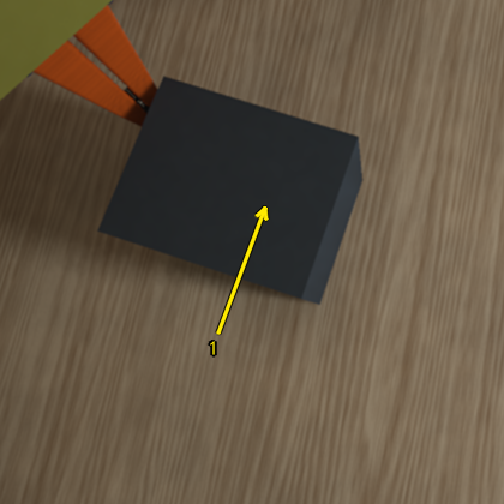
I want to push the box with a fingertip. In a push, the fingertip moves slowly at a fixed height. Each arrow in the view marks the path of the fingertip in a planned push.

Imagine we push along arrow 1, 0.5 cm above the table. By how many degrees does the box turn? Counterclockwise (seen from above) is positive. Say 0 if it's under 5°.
0
